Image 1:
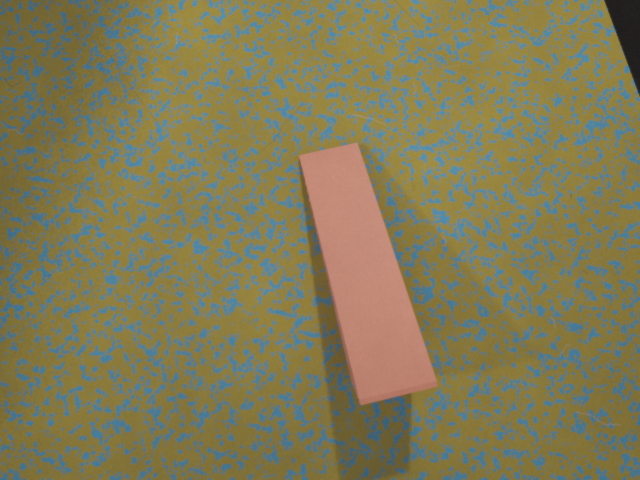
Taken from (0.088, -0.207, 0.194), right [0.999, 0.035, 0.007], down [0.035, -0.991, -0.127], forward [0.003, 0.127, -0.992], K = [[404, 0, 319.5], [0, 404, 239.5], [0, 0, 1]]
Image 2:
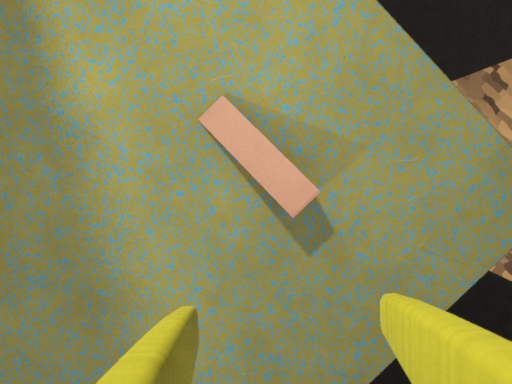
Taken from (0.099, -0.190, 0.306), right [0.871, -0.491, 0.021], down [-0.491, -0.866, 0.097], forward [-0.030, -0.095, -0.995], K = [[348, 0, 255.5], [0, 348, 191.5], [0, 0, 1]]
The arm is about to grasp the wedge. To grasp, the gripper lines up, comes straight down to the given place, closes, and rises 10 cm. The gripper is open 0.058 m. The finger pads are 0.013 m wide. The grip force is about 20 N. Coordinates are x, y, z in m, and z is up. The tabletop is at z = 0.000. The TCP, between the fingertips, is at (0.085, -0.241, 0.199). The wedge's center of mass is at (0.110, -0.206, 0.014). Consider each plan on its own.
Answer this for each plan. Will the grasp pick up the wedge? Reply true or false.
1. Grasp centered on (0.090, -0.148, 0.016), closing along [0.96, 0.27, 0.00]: false
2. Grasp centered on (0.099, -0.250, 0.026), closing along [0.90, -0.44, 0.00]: false
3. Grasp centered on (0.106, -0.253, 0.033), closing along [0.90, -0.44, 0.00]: false
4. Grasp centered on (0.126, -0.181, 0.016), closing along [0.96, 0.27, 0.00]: false
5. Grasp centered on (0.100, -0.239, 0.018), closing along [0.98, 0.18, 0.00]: false
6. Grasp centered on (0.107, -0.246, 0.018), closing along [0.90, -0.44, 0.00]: false
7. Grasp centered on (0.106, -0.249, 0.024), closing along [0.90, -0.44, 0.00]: false
